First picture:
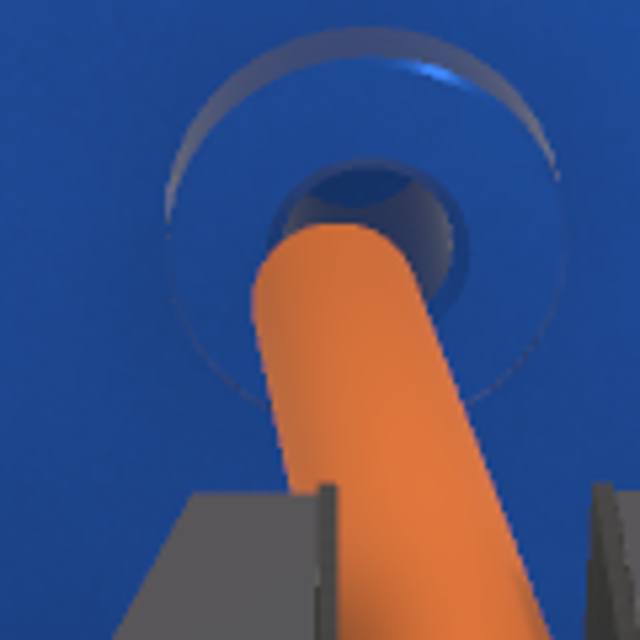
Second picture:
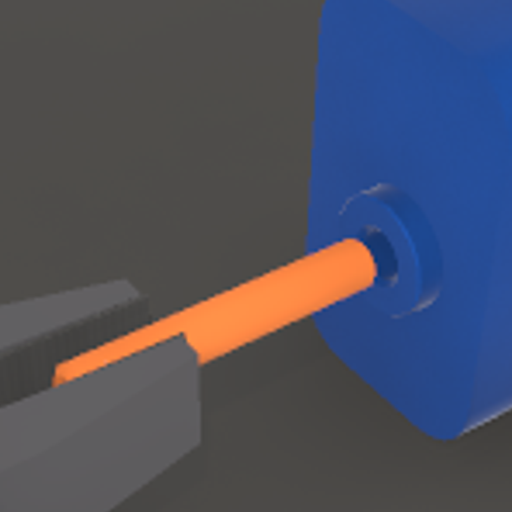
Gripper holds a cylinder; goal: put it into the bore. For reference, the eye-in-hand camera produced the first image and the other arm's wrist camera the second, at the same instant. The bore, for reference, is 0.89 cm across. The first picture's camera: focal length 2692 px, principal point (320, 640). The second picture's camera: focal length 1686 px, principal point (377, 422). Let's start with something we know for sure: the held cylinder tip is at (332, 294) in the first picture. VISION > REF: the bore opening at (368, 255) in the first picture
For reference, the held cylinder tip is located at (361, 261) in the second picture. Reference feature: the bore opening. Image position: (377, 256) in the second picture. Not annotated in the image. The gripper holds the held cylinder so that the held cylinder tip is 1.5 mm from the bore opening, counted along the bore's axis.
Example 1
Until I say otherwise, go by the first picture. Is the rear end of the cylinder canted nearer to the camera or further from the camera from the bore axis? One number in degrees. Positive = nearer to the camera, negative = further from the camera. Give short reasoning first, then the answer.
Tip at (332, 294)
30 mm back along its center line: (405, 540)
If it were straight, that would be at (355, 580)
The difference has a component of 32.7 px nearer to the camera
At about 20.72 px/mm, that's 32.7 / 20.72 = 1.6 mm
Its rear end leans asin(1.6 / 30) = 3° that way, so its tip points further from the camera
Answer: 3

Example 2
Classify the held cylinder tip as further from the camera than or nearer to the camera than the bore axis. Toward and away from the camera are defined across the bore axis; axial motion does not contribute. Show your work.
The first picture: tip at (332, 294), bore at (368, 255)
The second picture: tip at (361, 261), bore at (377, 256)
Let g be the gap along the axis, d the offset away from the first picture's camera, and s the offset to the right in the first picture
s ≈ -2.1 mm
In the first picture it looks 1.8 mm out along the axis: 0.39 g + 0.92 d + 0.02 s = 1.8
In the second picture it looks 2.6 mm out along the axis: 0.84 g + 0.35 d - 0.4 s = 2.6
Solving: g = 1.5 mm, d = 1.4 mm
Answer: Further

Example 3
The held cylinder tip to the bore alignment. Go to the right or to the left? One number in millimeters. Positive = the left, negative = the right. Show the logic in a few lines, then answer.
Tip at (332, 294), bore at (368, 255)
Gap along the axis ≈ 1.5 mm
Pushed straight in, it lands at (331, 282)
Its miss has a component of 39.3 px to the left
Scale that way ≈ 19.19 px/mm
Offset = 39.3 / 19.19 = 2.0 mm
Answer: -2.0
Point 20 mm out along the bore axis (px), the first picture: (387, 426)
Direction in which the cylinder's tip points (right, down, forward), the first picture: [-0.10, -0.46, 0.88]
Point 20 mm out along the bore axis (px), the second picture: (278, 300)
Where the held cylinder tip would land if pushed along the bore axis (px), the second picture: (369, 257)
